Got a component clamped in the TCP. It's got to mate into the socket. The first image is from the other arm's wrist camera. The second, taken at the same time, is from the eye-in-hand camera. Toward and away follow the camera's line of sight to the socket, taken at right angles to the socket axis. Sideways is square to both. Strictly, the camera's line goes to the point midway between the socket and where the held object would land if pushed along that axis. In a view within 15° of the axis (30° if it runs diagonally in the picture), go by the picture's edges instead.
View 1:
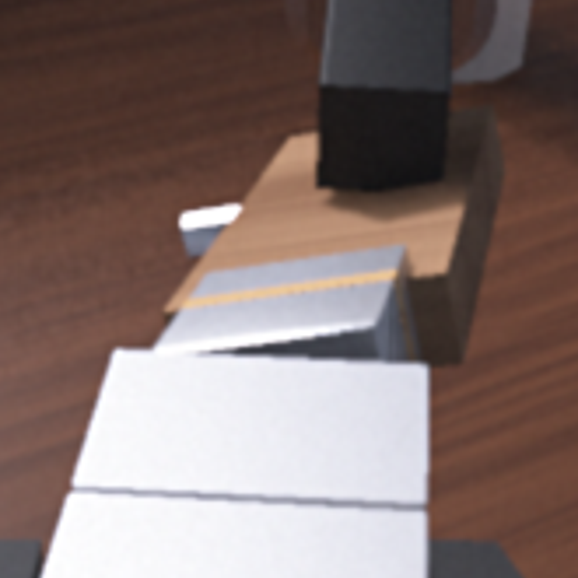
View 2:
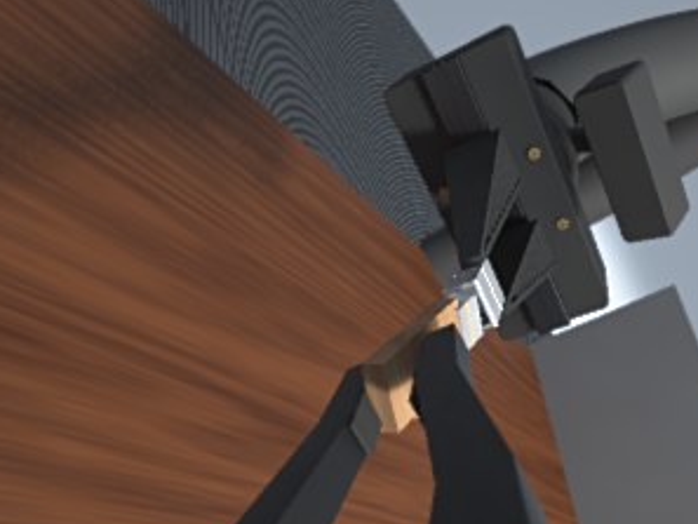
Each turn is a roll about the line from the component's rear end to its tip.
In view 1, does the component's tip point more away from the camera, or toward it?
Toward

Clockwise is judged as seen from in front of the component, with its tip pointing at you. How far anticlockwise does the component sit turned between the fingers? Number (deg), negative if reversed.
+17

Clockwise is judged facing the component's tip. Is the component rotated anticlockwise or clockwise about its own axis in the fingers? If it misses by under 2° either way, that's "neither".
Anticlockwise

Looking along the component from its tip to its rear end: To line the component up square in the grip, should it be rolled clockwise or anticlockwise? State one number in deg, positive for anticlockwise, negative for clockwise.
-17
